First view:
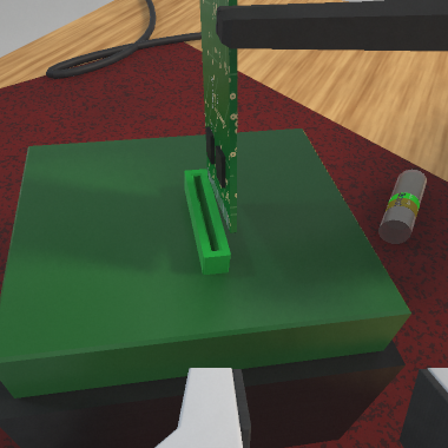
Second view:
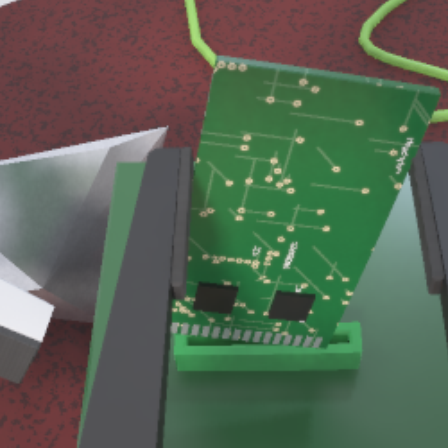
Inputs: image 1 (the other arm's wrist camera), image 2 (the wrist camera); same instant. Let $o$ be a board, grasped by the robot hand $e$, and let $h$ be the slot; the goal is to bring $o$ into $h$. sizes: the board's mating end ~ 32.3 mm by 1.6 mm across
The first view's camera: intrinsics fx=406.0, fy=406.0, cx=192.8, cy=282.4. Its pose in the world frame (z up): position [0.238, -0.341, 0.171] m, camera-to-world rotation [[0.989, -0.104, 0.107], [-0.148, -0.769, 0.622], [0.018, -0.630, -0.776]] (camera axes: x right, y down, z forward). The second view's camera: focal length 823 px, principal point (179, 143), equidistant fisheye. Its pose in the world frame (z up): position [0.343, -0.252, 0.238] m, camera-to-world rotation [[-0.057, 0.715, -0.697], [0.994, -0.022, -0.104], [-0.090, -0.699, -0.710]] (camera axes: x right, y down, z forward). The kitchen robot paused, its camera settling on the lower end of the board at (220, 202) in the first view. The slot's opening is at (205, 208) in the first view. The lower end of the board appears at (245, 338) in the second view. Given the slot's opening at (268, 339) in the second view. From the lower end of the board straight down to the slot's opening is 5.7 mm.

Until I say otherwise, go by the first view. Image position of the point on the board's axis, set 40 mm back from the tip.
(216, 31)
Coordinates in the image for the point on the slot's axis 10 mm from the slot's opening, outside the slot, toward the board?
(207, 180)
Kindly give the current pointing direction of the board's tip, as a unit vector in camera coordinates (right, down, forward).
[0.06, 0.77, 0.63]
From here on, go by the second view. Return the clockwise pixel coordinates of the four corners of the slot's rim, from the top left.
(187, 334), (348, 332), (349, 341), (186, 344)
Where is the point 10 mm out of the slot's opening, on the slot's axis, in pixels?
(267, 312)
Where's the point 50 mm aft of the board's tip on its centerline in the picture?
(306, 155)
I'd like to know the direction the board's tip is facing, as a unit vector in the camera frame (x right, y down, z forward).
[-0.12, 0.72, 0.68]
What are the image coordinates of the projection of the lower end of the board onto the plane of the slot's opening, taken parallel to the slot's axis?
(246, 352)
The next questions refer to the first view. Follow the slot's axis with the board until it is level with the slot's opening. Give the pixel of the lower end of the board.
(219, 217)
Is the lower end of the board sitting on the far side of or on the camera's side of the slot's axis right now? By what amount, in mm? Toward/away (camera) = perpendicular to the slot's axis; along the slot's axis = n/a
Camera's side, 3.5 mm
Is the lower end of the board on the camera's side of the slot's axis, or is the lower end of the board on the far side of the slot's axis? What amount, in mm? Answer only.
Camera's side, 3.5 mm
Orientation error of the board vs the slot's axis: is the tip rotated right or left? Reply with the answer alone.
Right
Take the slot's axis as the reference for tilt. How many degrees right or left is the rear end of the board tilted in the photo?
6° left.
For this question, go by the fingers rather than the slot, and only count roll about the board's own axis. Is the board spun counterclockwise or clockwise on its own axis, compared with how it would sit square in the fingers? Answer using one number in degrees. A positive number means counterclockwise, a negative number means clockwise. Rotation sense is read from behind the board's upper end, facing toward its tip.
0
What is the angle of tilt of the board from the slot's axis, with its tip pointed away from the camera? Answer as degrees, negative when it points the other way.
-11
